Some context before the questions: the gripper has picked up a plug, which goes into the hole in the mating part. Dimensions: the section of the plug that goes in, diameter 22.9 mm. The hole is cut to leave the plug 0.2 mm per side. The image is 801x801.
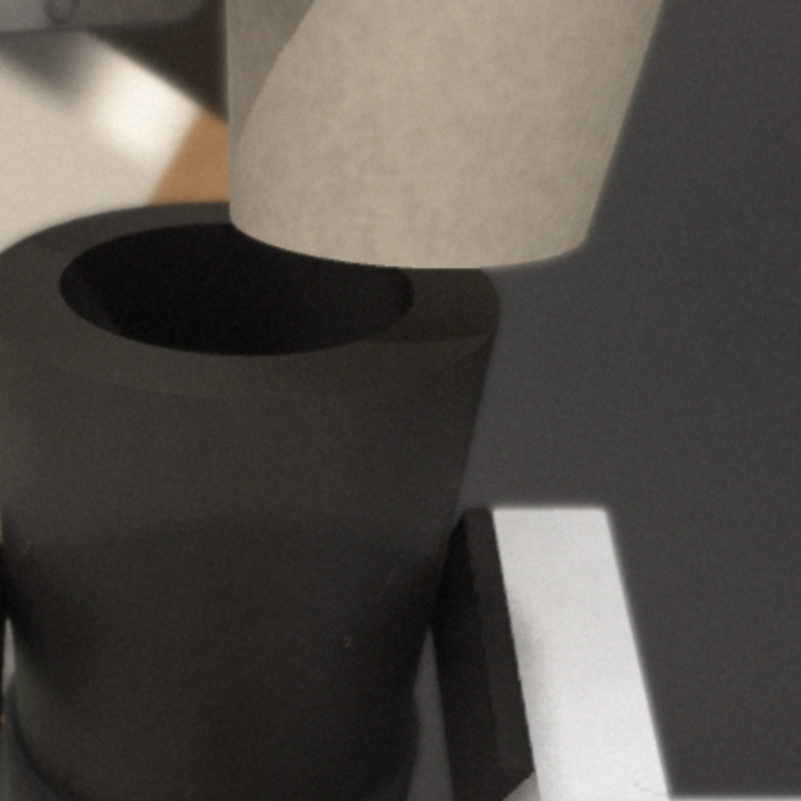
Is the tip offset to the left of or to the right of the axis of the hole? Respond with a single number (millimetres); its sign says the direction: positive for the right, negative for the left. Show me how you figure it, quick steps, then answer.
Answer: Tip at (403, 218), hole at (235, 281)
Gap along the axis ≈ 6.1 mm
Pushed straight in, it lands at (387, 321)
Its miss has a component of 155.3 px to the right
Scale that way ≈ 15.77 px/mm
Offset = 155.3 / 15.77 = 9.8 mm
Final answer: 9.8

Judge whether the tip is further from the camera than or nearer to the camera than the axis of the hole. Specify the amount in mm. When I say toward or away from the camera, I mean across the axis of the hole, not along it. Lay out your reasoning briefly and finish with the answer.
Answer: Tip at (403, 218), hole at (235, 281)
Gap along the axis ≈ 6.1 mm
Pushed straight in, it lands at (387, 321)
Its miss has a component of 30.5 px nearer to the camera
Scale that way ≈ 6.0 px/mm
Offset = 30.5 / 6.0 = 5.1 mm
Final answer: Nearer, 5.1 mm

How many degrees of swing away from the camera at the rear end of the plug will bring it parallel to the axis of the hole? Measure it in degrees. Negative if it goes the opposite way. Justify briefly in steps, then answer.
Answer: Tip at (403, 218)
10 mm back along its center line: (432, 16)
If it were straight, that would be at (435, 18)
The difference has a component of 2.6 px further from the camera
At about 3.56 px/mm, that's 2.6 / 3.56 = 0.7 mm
Its rear end leans asin(0.7 / 10) = 4° that way, so its tip points nearer to the camera
Final answer: -4

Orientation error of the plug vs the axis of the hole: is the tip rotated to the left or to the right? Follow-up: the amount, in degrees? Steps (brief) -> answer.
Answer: Tip at (403, 218)
10 mm back along its center line: (432, 16)
If it were straight, that would be at (435, 18)
The difference has a component of 1.6 px to the left
At about 19.72 px/mm, that's 1.6 / 19.72 = 0.1 mm
Its rear end leans asin(0.1 / 10) = 1° that way, so its tip points to the right
Final answer: Right, 1 degree
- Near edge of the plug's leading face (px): (411, 267)
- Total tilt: 4 degrees
